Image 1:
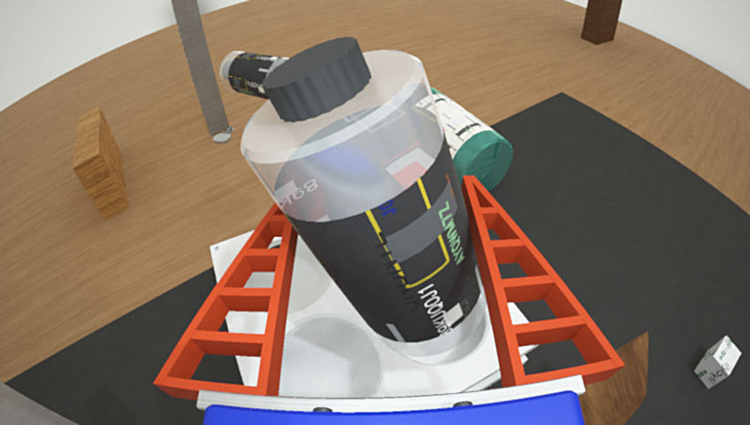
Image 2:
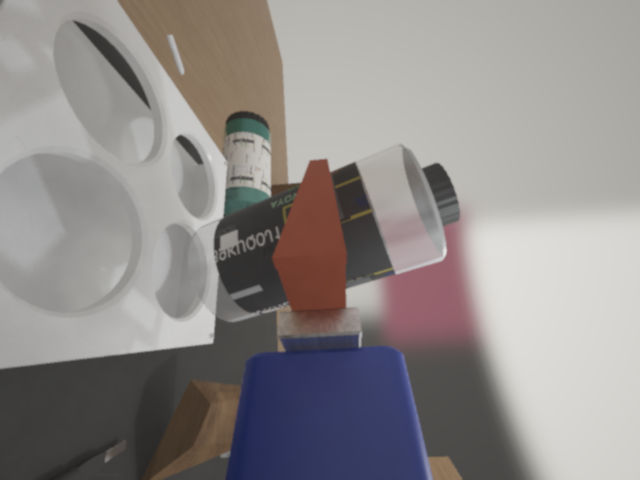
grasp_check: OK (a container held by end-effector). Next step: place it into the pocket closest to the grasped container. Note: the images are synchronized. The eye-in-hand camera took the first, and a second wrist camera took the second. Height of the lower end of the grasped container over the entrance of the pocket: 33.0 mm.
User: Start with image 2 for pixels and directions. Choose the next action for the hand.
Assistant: Tilt the container's back end 14 degrees toward the bottom of the picture and 13 degrees to the far side, pivoting on its leading end. Shift the container 3.1 mm toward the top of the picture and 13.8 mm to the far side. Then push it straight in.
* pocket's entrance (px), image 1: [435, 314]
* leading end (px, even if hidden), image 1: [427, 303]
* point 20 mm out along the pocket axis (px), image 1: [439, 297]
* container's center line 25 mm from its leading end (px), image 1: [414, 276]
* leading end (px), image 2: [225, 271]
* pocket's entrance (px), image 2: [187, 269]
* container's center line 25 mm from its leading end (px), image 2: [258, 259]
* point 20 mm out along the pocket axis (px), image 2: [215, 267]
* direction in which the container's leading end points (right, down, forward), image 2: [-0.91, 0.33, 0.24]
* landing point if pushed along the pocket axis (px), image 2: [174, 274]
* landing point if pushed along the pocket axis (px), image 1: [423, 330]
